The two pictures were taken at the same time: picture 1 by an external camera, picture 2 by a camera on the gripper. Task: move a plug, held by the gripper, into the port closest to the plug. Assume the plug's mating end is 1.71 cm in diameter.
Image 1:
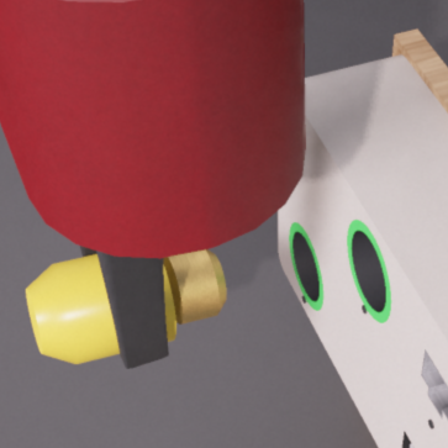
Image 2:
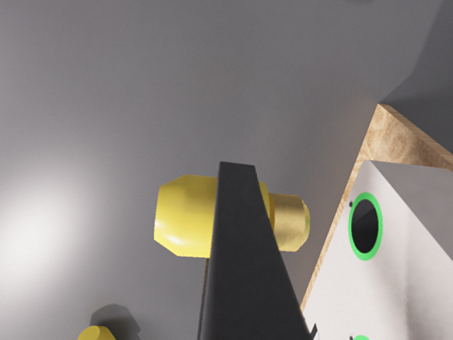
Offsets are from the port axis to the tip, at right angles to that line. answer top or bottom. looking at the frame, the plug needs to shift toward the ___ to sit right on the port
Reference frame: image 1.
bottom
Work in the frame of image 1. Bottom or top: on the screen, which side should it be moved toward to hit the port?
bottom
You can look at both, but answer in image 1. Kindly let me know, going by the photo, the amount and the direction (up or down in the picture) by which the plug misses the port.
Up, 2.9 mm
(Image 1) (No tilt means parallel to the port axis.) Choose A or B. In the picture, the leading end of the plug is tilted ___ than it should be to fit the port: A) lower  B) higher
A
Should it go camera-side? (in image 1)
No.
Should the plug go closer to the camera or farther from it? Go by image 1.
Farther
